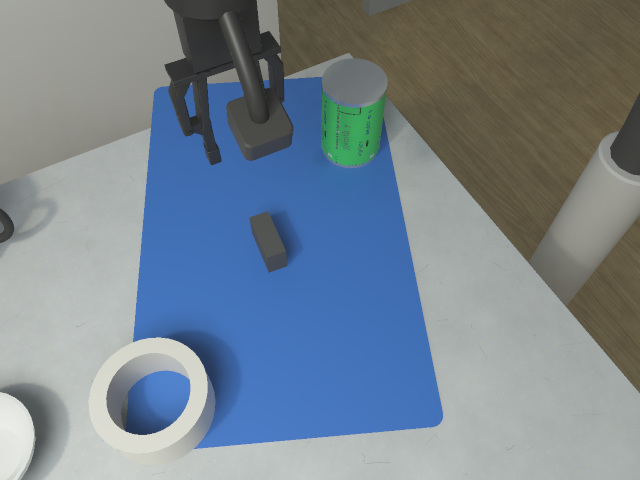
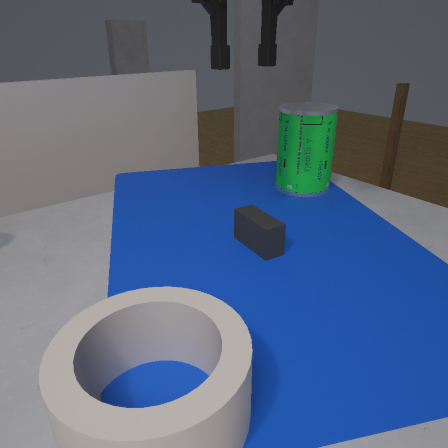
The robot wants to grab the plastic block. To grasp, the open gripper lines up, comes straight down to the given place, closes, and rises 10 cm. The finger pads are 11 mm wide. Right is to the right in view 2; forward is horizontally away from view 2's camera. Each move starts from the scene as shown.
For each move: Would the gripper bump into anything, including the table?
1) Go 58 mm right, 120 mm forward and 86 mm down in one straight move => Yes.
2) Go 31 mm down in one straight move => No.
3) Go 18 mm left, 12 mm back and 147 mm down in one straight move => Yes.
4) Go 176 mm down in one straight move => Yes.
